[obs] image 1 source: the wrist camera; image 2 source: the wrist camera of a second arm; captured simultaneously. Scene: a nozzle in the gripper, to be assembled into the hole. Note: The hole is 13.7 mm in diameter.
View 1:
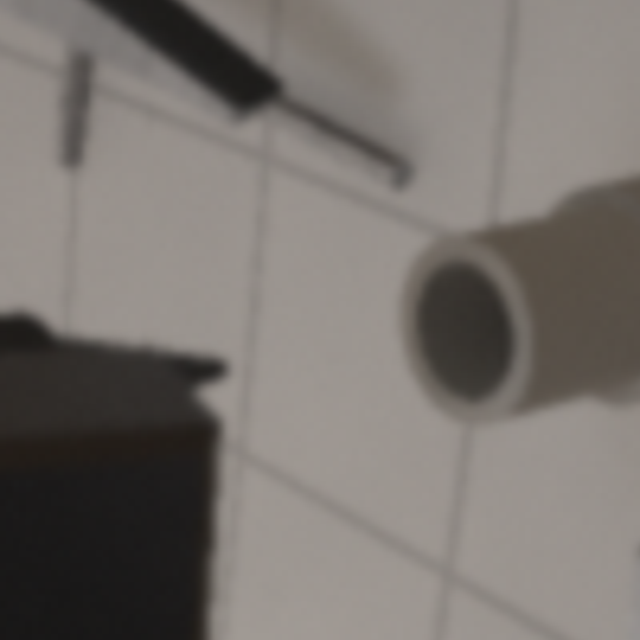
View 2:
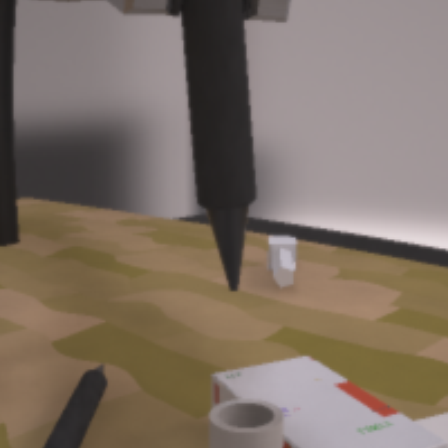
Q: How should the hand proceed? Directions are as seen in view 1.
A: Tilt the nozzle's rear end 5 deg toward the bottom of the picture, pivoting on its tip. Move the nozzle 2 mm toward the bottom of the picture and 2 mm further from the camera. Then guide it straight in.
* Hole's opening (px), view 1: (464, 331)
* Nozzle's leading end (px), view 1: (222, 368)
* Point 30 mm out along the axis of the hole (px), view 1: (223, 388)
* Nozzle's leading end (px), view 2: (234, 290)
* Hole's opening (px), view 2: (246, 414)
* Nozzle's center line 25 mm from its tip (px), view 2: (225, 181)
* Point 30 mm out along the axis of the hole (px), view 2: (247, 296)
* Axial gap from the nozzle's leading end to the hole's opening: 31 mm
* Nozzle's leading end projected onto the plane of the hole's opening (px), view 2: (234, 414)
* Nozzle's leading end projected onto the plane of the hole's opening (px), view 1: (477, 309)
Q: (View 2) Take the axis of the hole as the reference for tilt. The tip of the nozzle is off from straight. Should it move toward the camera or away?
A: toward
